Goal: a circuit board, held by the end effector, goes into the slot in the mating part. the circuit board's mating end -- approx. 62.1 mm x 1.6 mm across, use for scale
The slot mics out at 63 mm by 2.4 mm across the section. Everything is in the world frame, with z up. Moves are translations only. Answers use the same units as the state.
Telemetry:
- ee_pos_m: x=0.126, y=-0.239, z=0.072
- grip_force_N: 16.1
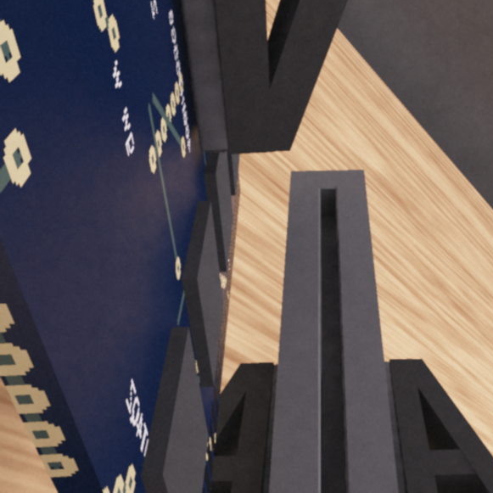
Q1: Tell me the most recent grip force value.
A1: 16.1 N
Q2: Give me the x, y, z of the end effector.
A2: x=0.126, y=-0.239, z=0.072
